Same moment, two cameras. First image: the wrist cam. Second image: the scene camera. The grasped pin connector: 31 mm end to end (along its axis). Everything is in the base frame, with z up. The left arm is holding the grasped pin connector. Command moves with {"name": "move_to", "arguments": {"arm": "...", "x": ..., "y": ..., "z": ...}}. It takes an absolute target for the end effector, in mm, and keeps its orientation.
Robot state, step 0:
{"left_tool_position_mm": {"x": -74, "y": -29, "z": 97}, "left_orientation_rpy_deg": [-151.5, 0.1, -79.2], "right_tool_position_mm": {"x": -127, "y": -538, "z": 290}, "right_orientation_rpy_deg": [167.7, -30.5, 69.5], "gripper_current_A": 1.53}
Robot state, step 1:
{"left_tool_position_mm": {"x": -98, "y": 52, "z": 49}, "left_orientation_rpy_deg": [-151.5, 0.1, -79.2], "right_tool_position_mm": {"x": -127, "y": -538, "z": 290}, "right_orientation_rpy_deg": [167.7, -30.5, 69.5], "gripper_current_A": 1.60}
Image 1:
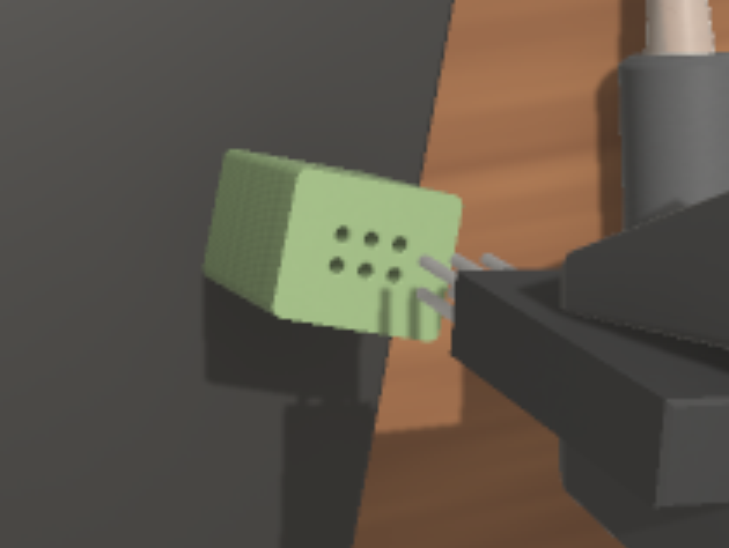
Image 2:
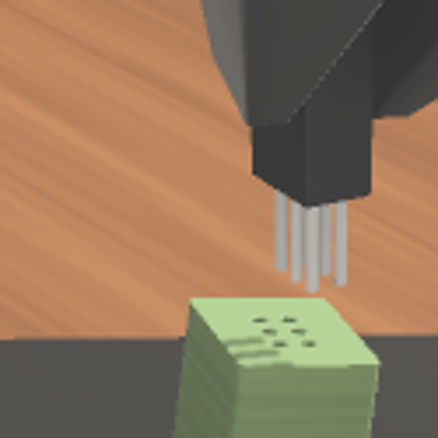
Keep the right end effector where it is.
{"name": "move_to", "arguments": {"arm": "right", "x": -127, "y": -538, "z": 290}}

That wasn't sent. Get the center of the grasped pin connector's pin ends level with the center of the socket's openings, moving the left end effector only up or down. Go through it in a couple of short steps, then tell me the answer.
Now at {"x": -98, "y": 52, "z": 49}
Move by {"x": 0, "y": 0, "z": -6}
x: -98 + 0 = -98
y: 52 + 0 = 52
z: 49 - 6 = 43
=> {"name": "move_to", "arguments": {"arm": "left", "x": -98, "y": 52, "z": 43}}

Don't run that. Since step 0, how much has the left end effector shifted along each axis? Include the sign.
{"x": -24, "y": 81, "z": -48}
